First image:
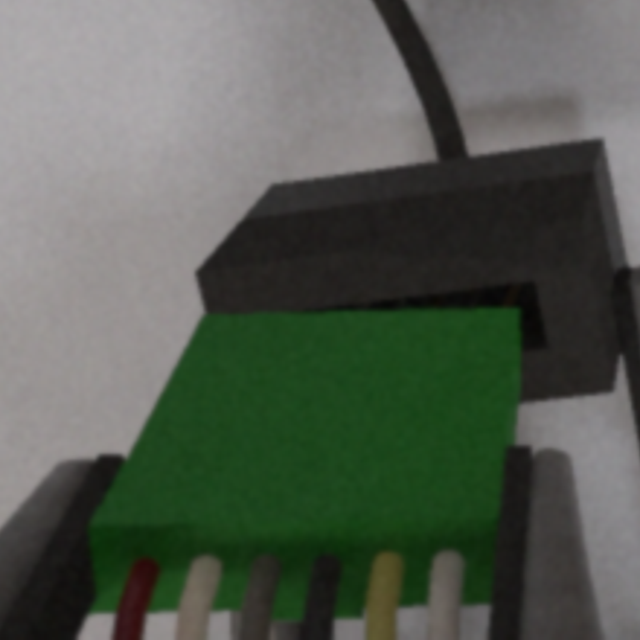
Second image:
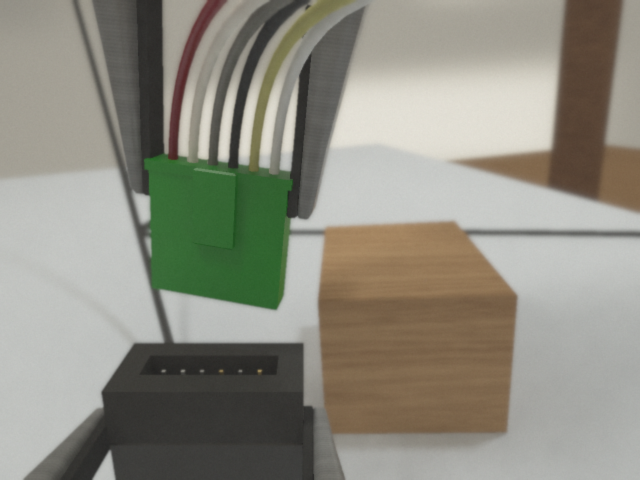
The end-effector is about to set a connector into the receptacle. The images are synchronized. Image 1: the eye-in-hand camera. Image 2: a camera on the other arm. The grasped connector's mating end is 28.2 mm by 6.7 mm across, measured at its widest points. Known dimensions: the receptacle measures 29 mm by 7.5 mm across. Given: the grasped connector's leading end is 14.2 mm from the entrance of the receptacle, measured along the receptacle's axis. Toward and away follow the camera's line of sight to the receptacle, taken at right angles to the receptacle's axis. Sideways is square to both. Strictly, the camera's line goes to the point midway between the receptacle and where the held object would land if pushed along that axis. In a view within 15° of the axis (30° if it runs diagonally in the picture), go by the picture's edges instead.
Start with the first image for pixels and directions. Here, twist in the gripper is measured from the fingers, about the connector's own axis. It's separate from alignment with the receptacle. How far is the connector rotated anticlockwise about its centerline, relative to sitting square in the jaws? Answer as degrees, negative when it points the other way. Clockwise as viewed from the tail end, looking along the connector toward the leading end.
0.0
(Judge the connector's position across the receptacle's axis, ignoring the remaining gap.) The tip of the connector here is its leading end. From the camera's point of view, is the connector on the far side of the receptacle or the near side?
The near side
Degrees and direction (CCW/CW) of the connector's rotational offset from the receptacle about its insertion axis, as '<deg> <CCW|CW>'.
9.8 CW
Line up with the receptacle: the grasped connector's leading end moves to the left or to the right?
right
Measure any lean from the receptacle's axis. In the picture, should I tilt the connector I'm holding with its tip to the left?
No
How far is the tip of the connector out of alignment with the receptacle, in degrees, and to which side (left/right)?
6.7 degrees, left
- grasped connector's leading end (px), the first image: x=363, y=343
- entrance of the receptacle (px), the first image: x=402, y=332
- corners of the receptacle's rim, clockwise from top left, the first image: x=259, y=316, x=535, y=280, x=549, y=348, x=275, y=382
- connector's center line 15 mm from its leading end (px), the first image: x=333, y=445
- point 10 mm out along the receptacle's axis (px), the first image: x=377, y=384
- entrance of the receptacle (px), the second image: x=211, y=364
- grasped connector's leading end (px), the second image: x=218, y=293
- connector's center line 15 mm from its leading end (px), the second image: x=220, y=230
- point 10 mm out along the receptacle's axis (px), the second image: x=208, y=323
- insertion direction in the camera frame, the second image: [0.00, 0.95, 0.31]
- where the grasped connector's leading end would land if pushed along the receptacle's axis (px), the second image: x=222, y=349
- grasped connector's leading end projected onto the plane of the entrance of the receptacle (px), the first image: x=402, y=272
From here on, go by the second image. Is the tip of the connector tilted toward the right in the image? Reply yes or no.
no
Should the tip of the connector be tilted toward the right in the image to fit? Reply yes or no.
yes
